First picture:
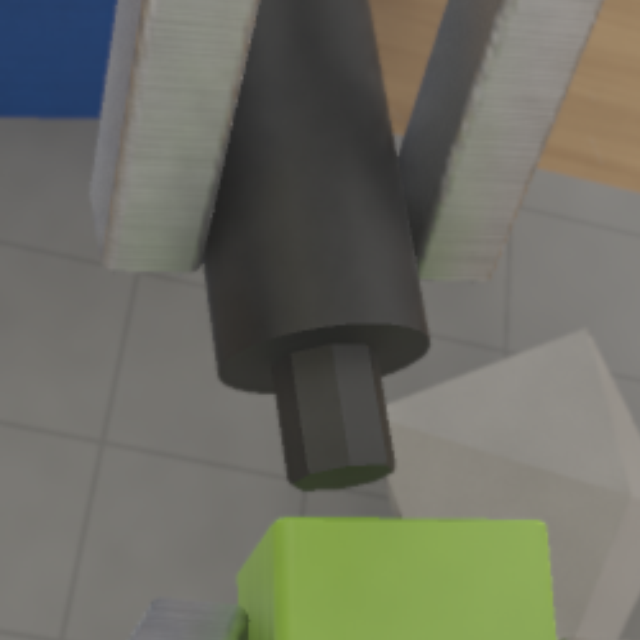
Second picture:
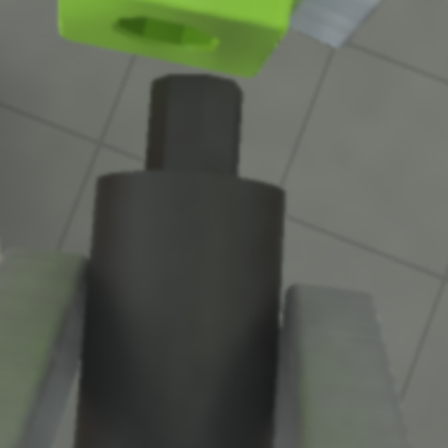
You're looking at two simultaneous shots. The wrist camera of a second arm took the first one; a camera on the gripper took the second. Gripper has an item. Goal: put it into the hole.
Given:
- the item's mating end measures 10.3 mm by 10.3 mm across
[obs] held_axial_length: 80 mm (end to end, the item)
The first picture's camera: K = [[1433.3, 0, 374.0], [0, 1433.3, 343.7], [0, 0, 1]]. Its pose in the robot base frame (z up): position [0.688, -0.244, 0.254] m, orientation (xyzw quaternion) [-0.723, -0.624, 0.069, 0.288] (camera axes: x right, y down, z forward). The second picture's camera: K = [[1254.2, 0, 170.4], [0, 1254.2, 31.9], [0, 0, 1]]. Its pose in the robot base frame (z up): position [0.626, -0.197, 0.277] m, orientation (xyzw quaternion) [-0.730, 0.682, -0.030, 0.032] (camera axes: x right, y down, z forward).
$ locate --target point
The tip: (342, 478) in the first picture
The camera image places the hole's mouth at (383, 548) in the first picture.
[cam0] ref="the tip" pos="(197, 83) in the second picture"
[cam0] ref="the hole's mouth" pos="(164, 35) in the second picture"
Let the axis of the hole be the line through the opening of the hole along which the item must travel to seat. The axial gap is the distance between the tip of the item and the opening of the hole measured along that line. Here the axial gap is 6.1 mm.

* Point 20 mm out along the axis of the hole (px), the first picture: (375, 364)
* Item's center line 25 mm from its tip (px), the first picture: (307, 248)
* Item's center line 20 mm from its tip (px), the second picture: (186, 253)
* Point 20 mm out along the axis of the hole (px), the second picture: (132, 193)
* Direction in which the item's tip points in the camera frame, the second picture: [0.07, -0.96, 0.27]
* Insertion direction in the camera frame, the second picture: [0.19, -0.95, 0.26]
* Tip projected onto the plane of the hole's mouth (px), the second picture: (207, 34)
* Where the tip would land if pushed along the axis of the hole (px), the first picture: (345, 538)
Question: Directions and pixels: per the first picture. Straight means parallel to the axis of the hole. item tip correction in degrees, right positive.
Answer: -7
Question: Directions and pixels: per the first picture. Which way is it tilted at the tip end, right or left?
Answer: right
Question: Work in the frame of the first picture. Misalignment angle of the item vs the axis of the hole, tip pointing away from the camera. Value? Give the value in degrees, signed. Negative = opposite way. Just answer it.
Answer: 3
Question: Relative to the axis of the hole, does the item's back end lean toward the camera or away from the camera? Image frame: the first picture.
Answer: Toward
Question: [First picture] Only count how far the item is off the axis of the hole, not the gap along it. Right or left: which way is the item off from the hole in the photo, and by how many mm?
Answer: Left, 3.8 mm
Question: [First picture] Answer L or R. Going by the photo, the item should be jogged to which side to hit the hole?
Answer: R
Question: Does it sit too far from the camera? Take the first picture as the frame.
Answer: No.
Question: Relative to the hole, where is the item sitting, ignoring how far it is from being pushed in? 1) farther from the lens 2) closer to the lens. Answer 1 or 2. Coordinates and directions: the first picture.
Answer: 2
